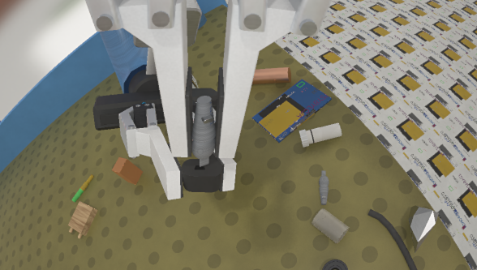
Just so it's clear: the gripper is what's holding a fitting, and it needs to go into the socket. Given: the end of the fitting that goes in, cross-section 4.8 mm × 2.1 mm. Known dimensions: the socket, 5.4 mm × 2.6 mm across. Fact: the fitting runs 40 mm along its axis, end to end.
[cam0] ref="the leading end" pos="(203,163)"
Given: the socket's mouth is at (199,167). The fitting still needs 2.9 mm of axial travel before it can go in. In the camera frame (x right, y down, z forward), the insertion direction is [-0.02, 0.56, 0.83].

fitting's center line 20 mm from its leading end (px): (203,135)
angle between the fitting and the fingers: 2 deg
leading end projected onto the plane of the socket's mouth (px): (203,167)
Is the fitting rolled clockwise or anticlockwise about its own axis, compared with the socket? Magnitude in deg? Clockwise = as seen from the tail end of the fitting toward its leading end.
Can't tell exactly from this view: probably between 14 deg anticlockwise and 43 deg anticlockwise. I'd look again from closer, or from another side.
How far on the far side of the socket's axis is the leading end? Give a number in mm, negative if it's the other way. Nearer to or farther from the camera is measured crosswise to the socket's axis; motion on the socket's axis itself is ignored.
0.3
